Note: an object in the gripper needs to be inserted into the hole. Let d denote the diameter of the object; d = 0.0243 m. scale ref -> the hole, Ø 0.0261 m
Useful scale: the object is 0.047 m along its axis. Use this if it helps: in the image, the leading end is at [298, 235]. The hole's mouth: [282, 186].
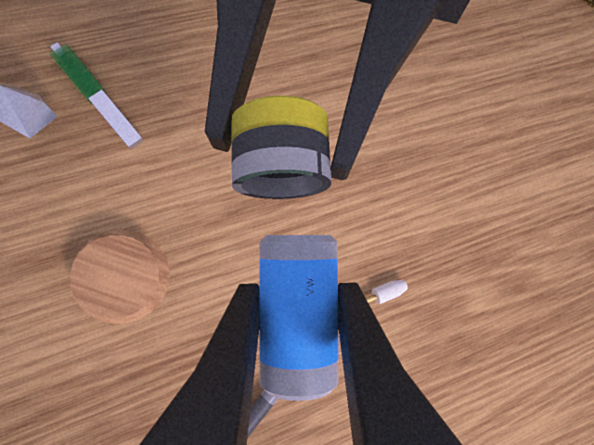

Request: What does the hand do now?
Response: Swing the object's back end 10 deg toward the viewer, pivoting on its leading end. Move the object 4.7 mm to the left and 2.8 mm away from the viewer. Then slide it straight in.
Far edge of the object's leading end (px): [298, 235]
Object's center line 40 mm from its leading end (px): [298, 364]
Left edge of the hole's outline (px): [241, 187]
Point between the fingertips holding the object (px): [298, 298]
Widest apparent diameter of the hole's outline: 81 px
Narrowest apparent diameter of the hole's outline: 24 px
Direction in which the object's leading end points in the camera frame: [0.00, -1.00, 0.02]
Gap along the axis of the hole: 16.9 mm
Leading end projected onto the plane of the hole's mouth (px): [296, 183]
